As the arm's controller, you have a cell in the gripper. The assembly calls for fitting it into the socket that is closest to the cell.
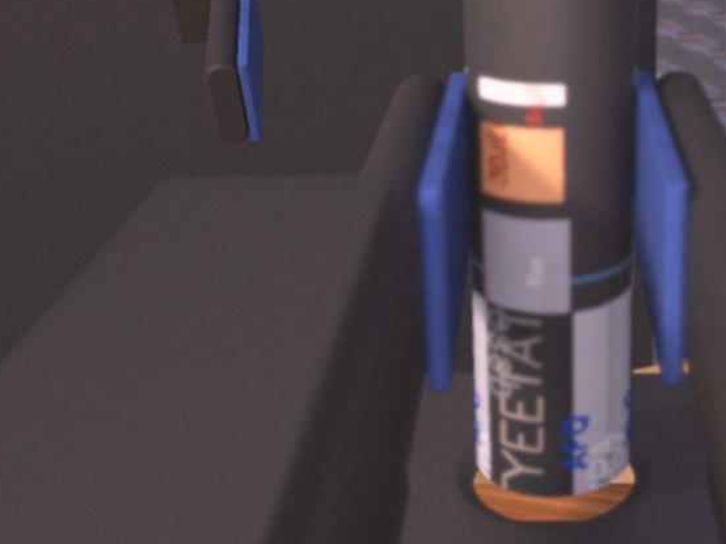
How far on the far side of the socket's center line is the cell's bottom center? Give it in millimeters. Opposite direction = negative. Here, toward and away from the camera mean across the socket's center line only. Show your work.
Bottom at (554,454), socket at (554,467)
Gap along the axis ≈ 1.8 mm
Pushed straight in, it lands at (554,467)
Its miss has a component of 0.0 px nearer to the camera
Scale that way ≈ 4.84 px/mm
Offset = 0.0 / 4.84 = 0.0 mm
Answer: 0.0
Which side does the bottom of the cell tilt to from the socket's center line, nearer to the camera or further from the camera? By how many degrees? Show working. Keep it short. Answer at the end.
If it were straight, the cell would be seen about 57° from end-on
It's seen about 58° from end-on
Its upper end leans 58 - 57 = 1° further from the camera, so its bottom points nearer to the camera
Answer: nearer, 1°
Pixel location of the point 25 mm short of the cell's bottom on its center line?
(552,257)
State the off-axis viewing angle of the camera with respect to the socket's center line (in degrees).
57°
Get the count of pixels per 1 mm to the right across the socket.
8.5
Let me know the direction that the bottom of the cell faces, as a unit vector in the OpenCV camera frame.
[-0.01, 0.96, 0.27]
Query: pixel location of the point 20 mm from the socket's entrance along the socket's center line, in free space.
(552,314)
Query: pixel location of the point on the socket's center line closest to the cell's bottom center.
(553,454)
